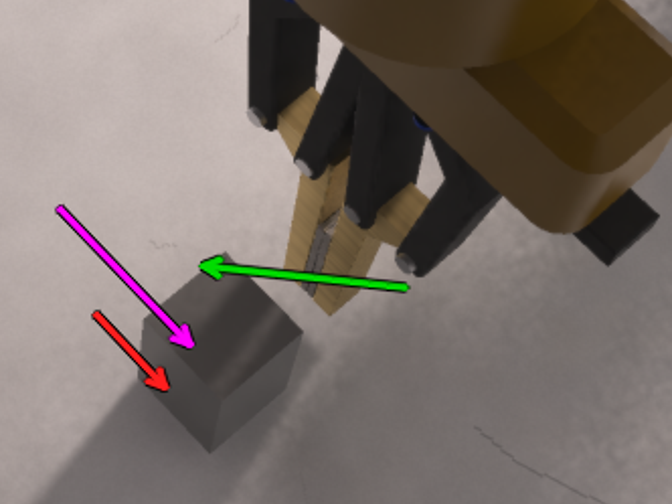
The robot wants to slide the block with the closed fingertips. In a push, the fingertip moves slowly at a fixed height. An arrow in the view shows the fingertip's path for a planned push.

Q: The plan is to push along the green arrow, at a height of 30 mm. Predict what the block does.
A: It slides, and turns counterclockwise by about 25° (seen from above).
